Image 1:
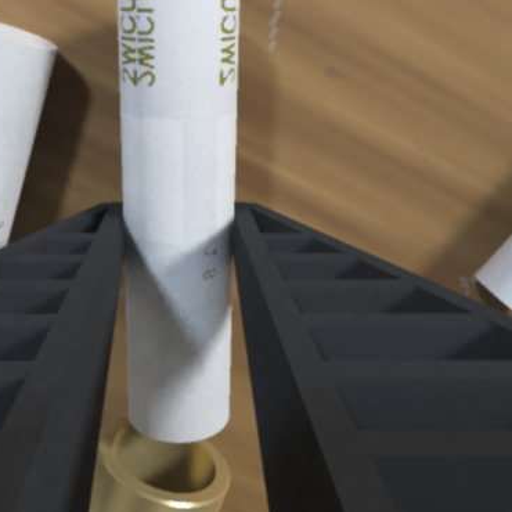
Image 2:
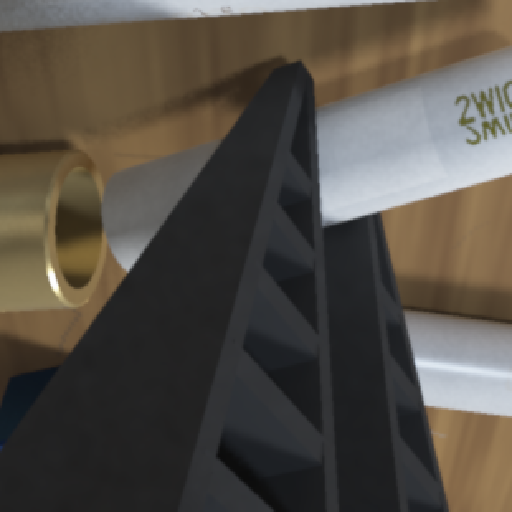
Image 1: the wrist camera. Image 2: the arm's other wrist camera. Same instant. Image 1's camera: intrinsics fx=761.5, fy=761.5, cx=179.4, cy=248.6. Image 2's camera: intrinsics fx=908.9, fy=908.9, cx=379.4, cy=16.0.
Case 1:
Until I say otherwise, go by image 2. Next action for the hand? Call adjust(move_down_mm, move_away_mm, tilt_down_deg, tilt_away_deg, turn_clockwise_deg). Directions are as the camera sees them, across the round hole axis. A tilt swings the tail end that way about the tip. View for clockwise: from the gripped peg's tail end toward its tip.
adjust(0.2, 0.2, 11, 14, 0)
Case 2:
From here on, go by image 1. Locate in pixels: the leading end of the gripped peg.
(178,413)
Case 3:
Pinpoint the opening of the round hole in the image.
(164,456)
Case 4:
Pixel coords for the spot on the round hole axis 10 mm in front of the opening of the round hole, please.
(184,402)
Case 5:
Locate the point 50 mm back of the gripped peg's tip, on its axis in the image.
(178,76)
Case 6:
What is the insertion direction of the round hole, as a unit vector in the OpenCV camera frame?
[-0.30, 0.90, 0.33]
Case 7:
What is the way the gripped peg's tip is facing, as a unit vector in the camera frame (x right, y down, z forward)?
[0.00, 0.94, 0.34]
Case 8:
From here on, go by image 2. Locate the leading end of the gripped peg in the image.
(135,222)
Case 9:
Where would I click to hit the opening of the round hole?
(80,227)
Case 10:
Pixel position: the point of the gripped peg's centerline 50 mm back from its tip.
(474,120)
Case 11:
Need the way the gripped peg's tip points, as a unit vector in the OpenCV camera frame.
[-0.92, 0.31, 0.25]
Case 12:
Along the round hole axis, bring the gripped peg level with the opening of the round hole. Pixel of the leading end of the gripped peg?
(79,225)
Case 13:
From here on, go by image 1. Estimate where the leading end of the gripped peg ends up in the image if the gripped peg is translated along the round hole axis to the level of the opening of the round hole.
(163,455)
